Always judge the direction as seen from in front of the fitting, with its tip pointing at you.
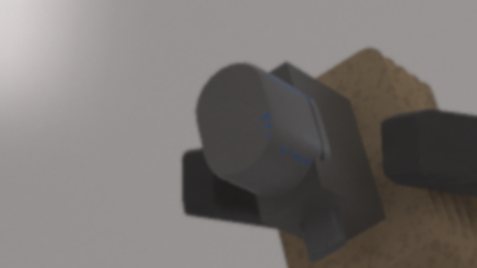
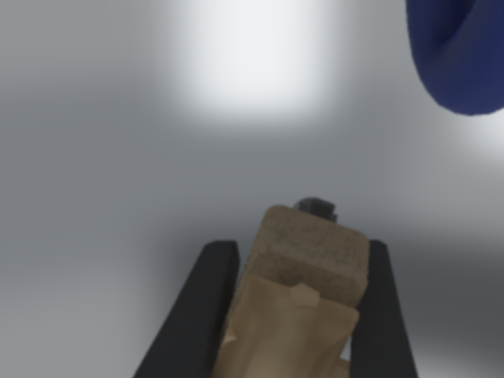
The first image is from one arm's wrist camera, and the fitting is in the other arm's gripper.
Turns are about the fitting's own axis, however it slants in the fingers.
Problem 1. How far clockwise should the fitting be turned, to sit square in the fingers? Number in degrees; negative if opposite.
+22
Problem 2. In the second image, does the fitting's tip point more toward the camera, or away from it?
Away
